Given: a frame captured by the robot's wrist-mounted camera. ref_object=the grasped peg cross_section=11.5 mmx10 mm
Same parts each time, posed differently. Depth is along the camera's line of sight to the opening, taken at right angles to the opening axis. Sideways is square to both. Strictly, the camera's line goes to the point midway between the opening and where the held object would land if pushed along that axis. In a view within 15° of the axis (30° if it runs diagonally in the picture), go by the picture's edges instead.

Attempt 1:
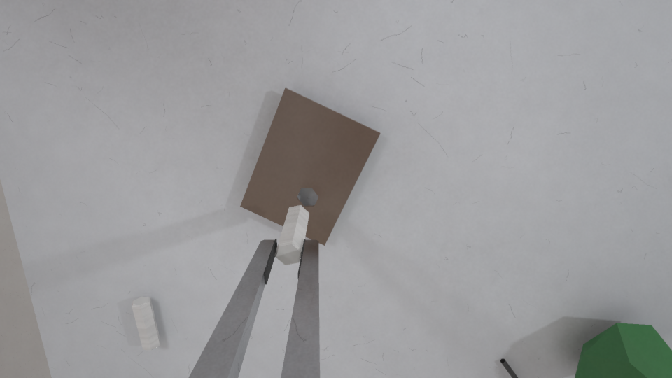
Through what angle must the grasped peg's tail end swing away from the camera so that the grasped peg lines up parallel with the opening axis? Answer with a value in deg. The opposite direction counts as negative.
0
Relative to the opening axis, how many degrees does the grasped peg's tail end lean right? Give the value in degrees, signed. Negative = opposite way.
8
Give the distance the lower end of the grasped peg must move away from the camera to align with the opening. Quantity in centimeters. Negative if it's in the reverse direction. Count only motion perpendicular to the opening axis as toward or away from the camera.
-0.31
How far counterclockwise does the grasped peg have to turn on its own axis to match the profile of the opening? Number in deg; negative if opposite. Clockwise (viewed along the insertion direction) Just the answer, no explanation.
-6
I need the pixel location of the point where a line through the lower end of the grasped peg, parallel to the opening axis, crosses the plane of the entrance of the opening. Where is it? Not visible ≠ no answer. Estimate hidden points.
[305, 202]

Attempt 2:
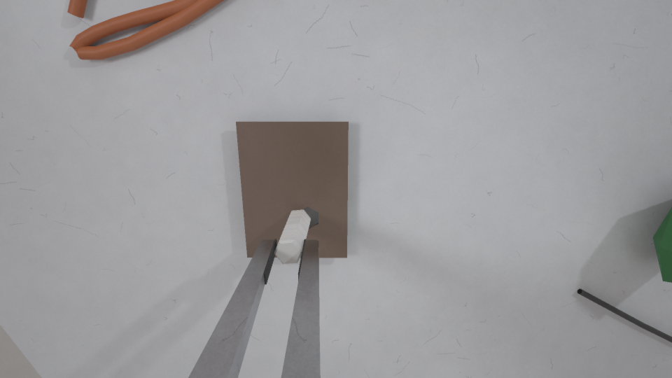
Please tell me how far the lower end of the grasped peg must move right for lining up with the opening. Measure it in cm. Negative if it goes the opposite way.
0.39
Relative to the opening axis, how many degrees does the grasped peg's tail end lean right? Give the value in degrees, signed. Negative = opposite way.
-1
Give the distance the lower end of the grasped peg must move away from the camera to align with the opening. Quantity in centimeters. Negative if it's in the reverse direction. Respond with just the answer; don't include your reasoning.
-0.11
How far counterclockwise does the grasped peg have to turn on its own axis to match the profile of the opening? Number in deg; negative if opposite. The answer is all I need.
24
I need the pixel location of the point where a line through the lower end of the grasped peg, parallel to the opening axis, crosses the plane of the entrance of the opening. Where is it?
[299, 218]

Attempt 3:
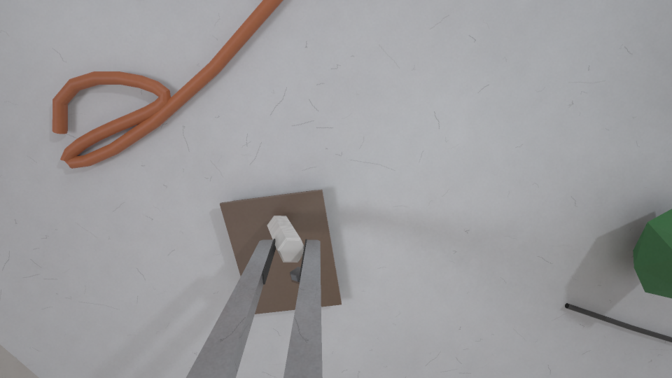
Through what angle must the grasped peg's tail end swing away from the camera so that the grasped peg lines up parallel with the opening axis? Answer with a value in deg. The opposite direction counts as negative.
14
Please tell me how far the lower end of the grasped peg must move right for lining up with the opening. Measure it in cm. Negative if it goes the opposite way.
1.61
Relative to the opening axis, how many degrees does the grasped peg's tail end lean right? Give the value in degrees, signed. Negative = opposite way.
15
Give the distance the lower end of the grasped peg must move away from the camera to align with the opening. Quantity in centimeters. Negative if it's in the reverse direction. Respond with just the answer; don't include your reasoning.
2.91
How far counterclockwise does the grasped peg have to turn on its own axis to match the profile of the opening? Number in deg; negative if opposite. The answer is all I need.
-13
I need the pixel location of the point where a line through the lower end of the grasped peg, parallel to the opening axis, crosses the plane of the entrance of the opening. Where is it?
[280, 221]

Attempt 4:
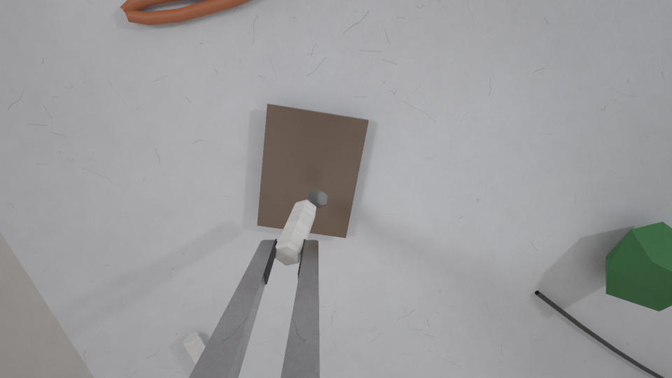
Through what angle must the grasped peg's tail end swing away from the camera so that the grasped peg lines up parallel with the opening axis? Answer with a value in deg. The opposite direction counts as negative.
-8
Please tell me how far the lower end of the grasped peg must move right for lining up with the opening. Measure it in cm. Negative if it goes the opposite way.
0.51
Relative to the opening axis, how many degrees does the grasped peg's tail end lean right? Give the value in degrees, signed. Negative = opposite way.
-6
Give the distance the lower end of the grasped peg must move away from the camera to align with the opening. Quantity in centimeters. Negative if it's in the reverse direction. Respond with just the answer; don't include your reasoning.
0.43
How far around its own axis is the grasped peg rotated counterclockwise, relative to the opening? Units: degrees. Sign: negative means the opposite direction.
0
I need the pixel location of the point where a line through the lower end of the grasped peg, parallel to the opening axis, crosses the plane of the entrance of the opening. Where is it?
[309, 190]

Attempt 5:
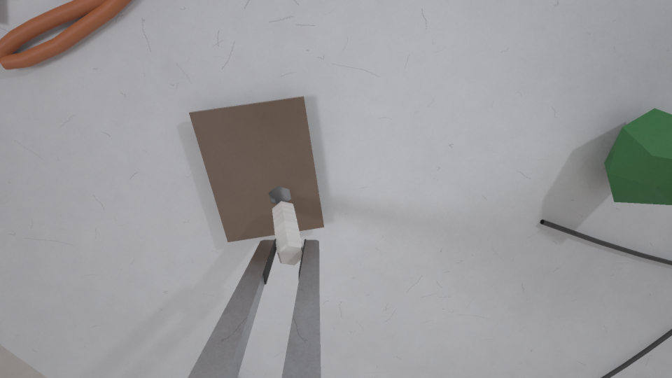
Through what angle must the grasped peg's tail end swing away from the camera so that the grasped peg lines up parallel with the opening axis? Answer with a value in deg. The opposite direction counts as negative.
-2
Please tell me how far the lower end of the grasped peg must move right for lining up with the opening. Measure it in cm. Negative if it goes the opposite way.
-0.23
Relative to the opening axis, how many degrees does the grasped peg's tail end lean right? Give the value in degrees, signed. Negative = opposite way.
7
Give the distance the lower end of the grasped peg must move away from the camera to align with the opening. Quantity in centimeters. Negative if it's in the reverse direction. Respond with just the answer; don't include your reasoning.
-0.30
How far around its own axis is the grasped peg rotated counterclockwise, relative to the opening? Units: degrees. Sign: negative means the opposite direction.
2
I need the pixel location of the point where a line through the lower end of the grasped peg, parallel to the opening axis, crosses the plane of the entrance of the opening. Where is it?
[284, 202]

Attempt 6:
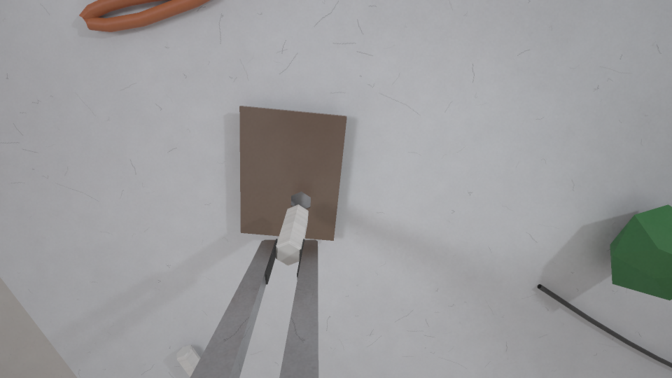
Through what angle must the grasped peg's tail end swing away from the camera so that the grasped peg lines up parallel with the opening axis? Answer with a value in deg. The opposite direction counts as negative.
0
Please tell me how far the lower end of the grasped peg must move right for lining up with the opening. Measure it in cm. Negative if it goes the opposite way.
0.00
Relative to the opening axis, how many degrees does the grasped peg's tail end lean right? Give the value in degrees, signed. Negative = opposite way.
0
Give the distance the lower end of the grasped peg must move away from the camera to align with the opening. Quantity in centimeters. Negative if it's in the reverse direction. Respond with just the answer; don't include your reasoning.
0.00
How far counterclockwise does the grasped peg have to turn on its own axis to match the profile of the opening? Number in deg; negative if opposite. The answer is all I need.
0
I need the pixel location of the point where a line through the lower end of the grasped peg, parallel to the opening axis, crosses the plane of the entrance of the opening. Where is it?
[300, 201]

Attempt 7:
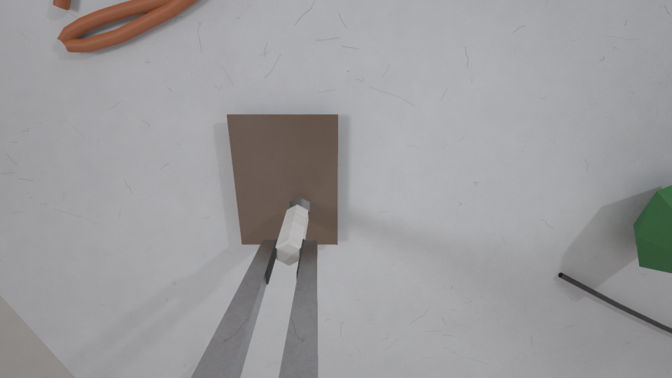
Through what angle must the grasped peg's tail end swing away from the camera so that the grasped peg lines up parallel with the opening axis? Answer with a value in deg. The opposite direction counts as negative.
0
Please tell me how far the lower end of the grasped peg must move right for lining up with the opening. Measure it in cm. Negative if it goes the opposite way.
0.00
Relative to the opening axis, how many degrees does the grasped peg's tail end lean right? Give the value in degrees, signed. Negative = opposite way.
0
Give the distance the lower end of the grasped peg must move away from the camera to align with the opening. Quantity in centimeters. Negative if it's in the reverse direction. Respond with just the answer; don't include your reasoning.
0.00
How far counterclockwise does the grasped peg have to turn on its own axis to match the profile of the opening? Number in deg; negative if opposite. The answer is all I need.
0
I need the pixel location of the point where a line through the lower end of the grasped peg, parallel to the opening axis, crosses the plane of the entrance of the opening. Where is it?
[299, 207]

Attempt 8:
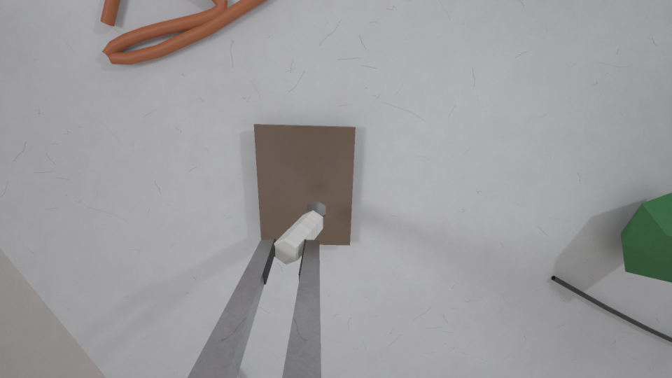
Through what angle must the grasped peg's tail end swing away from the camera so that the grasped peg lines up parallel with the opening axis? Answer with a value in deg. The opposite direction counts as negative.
4
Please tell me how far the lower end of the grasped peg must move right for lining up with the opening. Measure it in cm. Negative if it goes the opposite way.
0.07
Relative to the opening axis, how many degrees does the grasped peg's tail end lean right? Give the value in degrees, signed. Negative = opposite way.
-15
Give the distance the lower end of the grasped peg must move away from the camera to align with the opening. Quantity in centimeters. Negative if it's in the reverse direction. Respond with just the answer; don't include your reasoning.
0.53
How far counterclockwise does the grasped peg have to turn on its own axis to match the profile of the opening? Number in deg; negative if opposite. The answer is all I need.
-2
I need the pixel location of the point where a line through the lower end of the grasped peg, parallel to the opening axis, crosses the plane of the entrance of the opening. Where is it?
[316, 201]
